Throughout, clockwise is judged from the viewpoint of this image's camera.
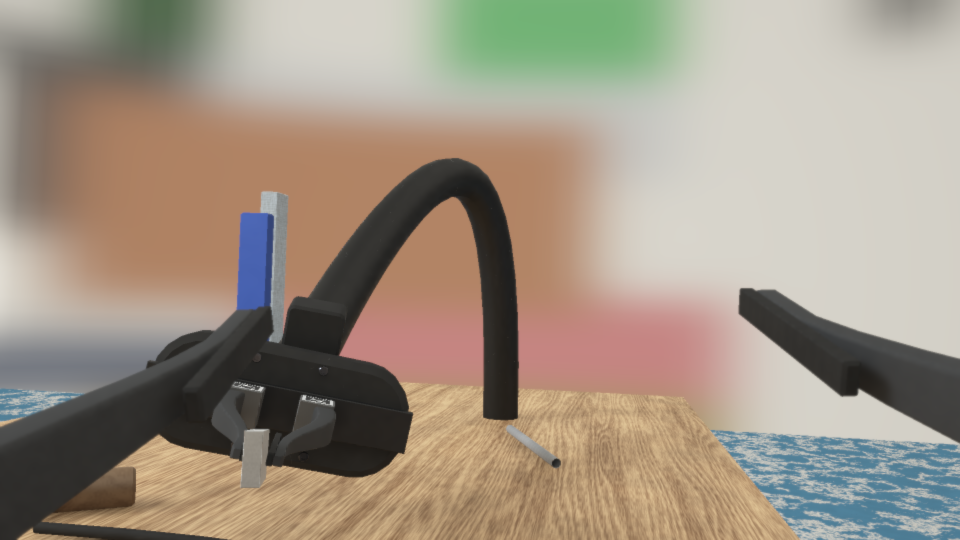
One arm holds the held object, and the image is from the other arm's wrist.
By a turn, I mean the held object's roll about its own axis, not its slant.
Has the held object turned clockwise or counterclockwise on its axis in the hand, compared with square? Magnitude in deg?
Counterclockwise, 10°

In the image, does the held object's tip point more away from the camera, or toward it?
Toward
